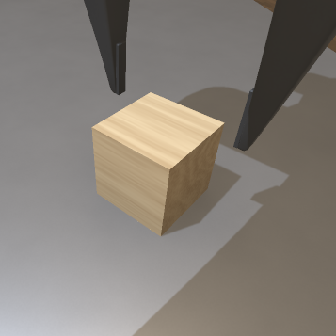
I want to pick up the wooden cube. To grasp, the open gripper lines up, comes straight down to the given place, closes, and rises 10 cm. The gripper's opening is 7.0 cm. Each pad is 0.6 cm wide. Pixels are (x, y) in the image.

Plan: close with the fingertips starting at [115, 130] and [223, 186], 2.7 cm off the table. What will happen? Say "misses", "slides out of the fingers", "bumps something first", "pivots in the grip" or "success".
success
